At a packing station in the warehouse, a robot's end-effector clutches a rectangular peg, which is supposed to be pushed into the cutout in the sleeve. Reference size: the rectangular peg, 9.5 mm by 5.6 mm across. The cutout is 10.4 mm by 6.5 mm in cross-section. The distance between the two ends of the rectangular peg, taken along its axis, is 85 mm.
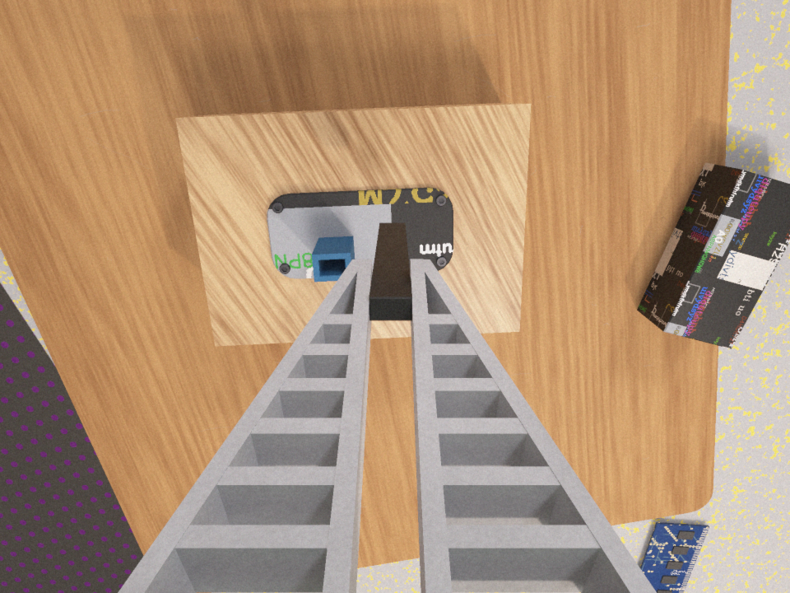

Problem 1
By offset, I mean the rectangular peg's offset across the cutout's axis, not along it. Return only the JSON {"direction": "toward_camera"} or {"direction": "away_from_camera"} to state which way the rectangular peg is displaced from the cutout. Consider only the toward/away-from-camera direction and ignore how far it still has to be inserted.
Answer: {"direction": "toward_camera"}

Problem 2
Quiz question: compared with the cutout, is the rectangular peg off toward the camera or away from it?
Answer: Toward it

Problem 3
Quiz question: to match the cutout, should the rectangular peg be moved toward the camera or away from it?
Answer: Away from it

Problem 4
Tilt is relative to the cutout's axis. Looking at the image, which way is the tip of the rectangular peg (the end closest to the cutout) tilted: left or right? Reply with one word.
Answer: right

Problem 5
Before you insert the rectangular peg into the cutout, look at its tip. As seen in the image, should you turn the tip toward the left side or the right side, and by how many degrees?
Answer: The left side, 2 degrees

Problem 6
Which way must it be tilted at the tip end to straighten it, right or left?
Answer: left

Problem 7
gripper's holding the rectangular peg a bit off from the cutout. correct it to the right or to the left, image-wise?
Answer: to the left

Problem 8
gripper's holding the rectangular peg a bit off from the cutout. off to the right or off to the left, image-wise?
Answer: to the right
